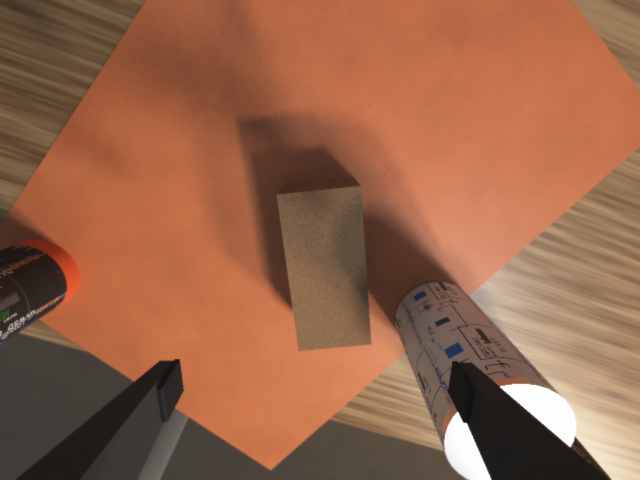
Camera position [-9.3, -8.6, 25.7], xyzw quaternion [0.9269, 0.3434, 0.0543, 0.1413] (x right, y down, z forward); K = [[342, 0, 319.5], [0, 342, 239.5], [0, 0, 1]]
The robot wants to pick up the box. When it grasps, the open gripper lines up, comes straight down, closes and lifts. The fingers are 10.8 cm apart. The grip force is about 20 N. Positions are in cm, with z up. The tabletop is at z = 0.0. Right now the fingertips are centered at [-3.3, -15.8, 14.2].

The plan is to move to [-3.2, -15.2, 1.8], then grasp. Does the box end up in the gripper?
Yes.
